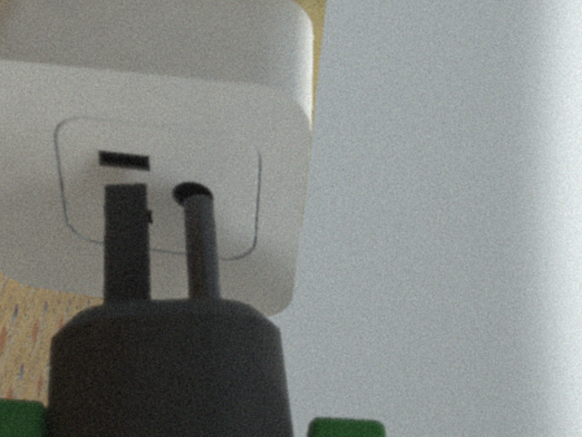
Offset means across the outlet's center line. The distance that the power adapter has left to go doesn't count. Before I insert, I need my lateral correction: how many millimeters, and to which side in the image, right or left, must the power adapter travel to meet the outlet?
1 mm, left
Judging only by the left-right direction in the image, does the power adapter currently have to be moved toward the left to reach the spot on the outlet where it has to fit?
Yes
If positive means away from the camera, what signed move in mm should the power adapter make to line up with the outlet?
+3 mm
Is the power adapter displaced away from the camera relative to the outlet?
No
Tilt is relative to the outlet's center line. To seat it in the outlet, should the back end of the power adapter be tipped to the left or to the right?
left
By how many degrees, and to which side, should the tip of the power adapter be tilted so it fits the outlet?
14° to the right
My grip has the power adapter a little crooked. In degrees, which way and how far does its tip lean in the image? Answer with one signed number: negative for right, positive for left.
14°
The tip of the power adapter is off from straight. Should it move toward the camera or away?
away
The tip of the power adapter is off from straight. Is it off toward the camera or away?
toward
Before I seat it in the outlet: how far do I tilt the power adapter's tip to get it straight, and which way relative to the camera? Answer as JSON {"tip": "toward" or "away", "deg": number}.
{"tip": "away", "deg": 14}
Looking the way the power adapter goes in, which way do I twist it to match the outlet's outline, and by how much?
Counterclockwise, 2°
